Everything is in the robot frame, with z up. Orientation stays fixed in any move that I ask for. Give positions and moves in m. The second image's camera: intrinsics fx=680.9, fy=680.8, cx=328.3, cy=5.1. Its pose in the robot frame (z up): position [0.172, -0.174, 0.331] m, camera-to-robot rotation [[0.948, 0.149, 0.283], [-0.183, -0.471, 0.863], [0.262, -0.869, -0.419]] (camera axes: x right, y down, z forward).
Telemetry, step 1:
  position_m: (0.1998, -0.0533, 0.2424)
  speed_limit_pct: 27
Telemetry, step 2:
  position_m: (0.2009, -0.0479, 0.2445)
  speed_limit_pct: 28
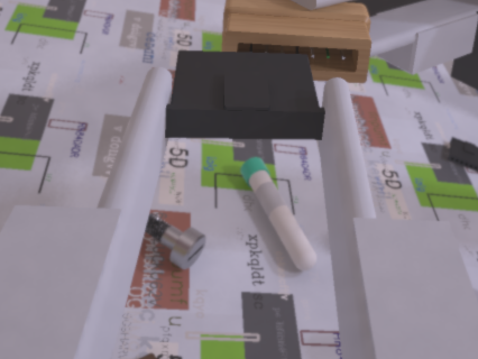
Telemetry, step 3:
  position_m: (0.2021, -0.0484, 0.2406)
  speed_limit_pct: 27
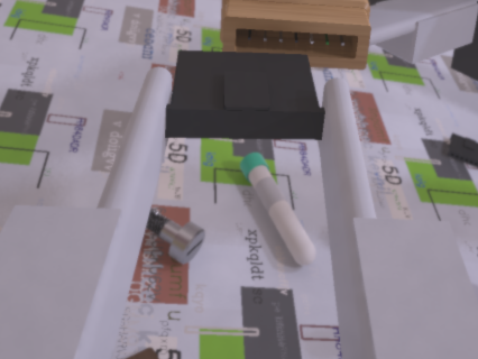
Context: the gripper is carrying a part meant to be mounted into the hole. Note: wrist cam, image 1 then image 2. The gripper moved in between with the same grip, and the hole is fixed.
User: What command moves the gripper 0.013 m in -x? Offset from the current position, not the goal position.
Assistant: (-0.0130, 0.0000, 0.0000)
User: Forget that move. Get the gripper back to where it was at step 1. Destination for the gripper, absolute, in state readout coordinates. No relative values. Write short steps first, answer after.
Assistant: Now at (0.2021, -0.0484, 0.2406)
Move by (-0.0023, -0.0049, 0.0018)
x: 0.2021 - 0.0023 = 0.1998
y: -0.0484 - 0.0049 = -0.0533
z: 0.2406 + 0.0018 = 0.2424
Answer: (0.1998, -0.0533, 0.2424)
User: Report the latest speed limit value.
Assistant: 27%
